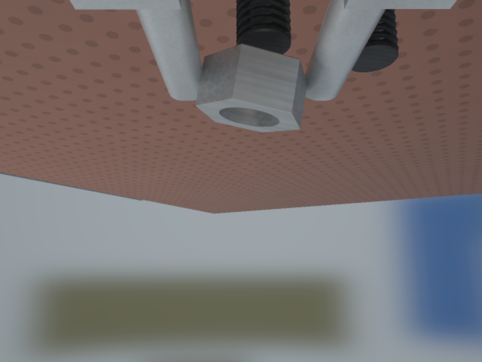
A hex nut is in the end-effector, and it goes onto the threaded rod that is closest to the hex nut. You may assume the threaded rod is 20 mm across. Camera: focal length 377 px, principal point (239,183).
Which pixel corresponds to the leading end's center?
(257,69)
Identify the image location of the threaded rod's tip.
(263,46)
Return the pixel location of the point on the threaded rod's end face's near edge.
(263,31)
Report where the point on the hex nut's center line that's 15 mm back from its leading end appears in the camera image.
(250,112)
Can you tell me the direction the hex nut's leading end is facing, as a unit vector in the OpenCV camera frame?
[0.17, -0.98, 0.09]
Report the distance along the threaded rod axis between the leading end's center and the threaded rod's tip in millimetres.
10.1 mm
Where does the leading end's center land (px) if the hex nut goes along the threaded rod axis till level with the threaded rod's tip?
(257,42)
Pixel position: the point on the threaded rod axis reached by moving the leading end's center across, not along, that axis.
(264,72)
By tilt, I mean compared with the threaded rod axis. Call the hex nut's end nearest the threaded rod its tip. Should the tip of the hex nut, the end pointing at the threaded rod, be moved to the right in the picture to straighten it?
No
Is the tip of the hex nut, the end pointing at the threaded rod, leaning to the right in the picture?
Yes
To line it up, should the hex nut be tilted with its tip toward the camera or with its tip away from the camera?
Tilt it 6° with its tip away from the camera.
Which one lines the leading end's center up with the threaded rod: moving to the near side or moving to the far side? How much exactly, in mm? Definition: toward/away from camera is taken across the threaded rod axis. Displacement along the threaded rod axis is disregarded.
Far side, 2.4 mm
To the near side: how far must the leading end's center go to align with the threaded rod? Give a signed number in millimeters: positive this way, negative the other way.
-2.4
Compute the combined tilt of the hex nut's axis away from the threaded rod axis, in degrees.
11°
